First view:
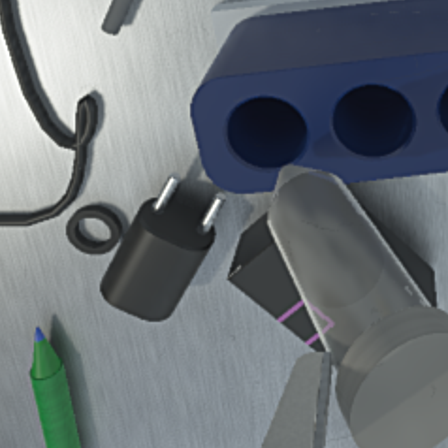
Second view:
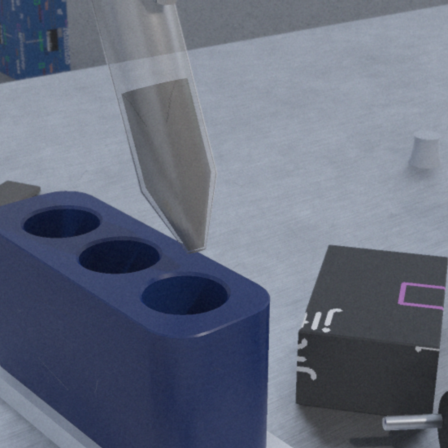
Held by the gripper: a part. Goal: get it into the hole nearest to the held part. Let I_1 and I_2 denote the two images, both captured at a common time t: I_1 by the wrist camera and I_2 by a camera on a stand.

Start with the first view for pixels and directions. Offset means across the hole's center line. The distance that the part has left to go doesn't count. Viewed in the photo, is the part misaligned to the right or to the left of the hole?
Right
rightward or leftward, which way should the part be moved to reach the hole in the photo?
leftward
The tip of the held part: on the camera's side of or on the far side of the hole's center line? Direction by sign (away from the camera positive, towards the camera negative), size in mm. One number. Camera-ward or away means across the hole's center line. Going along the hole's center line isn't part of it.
6
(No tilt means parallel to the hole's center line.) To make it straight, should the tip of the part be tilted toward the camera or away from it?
The tip should be tilted 9.1° toward the camera.
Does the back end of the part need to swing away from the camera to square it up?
Yes
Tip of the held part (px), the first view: (288, 173)
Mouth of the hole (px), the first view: (266, 134)
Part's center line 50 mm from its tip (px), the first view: (349, 278)
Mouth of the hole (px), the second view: (184, 292)
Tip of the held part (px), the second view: (196, 251)
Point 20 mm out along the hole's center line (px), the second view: (183, 226)
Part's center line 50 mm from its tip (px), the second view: (152, 77)
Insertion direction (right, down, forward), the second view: [-0.03, 0.90, 0.43]
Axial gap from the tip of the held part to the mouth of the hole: 8 mm
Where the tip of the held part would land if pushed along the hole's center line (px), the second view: (196, 275)
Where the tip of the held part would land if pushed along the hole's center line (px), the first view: (292, 159)
